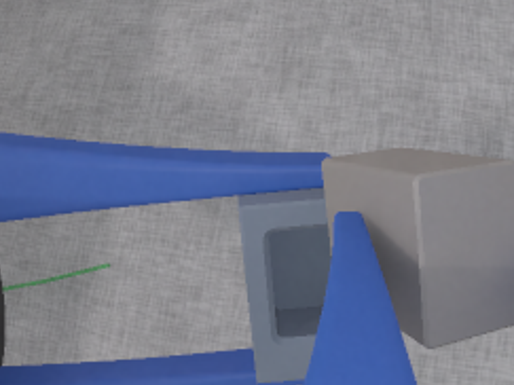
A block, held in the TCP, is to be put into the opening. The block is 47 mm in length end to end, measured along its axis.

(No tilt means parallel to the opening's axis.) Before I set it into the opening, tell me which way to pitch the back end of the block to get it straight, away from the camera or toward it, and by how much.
Away from the camera by 7°

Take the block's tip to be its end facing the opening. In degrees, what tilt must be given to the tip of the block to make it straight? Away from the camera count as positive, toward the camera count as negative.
-7°

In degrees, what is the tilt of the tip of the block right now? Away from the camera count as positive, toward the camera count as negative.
+7°

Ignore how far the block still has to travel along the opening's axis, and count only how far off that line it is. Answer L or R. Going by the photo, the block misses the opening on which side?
R

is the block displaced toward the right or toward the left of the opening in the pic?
toward the right

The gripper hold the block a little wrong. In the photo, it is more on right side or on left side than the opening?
Right side

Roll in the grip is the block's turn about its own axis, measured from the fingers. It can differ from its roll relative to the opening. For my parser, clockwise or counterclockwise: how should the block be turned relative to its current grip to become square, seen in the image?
clockwise

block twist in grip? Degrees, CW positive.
-6°

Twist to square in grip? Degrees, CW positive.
+6°

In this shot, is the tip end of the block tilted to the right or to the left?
It's tilted to the left.

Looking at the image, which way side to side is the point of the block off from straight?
Left

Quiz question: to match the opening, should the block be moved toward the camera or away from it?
Away from it

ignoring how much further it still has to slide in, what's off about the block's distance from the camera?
it's too close
